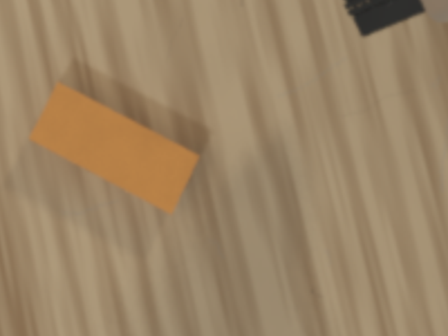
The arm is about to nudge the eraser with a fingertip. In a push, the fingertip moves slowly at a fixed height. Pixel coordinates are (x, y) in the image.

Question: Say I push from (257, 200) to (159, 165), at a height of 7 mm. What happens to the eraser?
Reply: It slides along with almost no turn.

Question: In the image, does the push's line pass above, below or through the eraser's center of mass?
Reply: Through it

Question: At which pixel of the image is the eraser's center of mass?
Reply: (113, 147)

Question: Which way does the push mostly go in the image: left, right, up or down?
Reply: left
